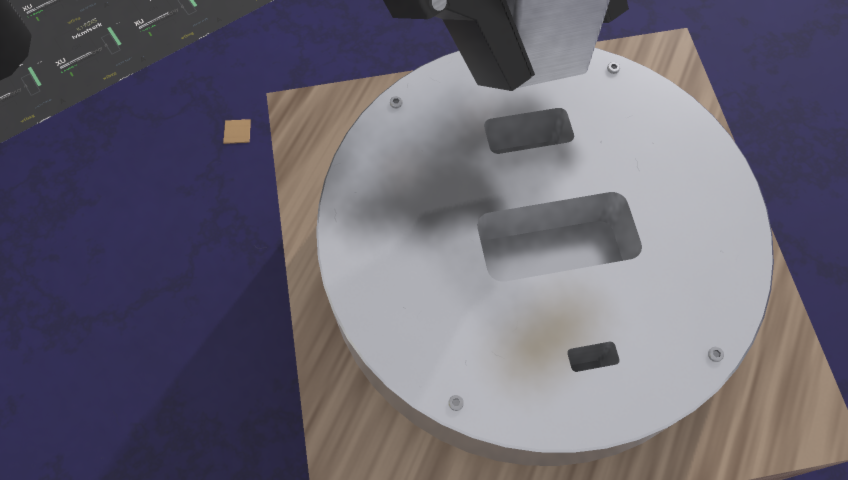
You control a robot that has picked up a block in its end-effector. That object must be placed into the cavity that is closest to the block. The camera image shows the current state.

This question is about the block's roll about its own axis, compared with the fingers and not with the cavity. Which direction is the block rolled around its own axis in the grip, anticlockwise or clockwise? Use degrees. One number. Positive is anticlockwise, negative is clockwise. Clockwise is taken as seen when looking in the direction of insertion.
-25
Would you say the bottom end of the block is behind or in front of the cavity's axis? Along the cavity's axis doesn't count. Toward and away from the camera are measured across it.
behind
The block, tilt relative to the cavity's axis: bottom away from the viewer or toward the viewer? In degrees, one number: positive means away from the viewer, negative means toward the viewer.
1
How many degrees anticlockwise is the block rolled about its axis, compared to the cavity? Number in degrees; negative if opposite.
3
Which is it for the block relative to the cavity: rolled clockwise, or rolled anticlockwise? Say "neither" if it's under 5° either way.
neither
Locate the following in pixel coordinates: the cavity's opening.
(528, 130)
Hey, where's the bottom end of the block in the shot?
(540, 66)
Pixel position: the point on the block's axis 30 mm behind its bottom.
(553, 5)
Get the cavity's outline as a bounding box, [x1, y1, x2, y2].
[482, 106, 576, 155]
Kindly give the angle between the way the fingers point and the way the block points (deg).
41°
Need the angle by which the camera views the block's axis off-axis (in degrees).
38°
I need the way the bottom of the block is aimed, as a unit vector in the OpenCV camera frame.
[0.01, 0.41, 0.91]
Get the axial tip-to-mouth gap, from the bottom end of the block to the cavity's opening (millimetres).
27.0 mm
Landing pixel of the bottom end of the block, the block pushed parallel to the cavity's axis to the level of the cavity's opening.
(531, 112)
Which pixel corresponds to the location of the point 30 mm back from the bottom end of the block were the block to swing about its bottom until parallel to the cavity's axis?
(553, 4)
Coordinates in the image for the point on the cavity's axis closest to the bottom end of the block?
(538, 85)
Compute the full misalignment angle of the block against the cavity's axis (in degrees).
1°
